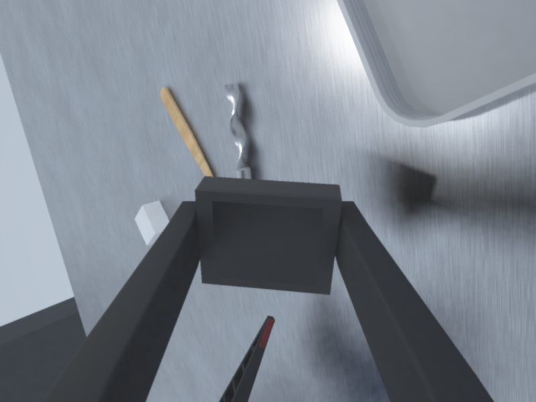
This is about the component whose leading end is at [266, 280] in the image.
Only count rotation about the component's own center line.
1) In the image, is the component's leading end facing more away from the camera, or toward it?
Away

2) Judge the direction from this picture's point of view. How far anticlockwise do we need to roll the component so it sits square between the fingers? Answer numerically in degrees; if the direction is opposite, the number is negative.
+6
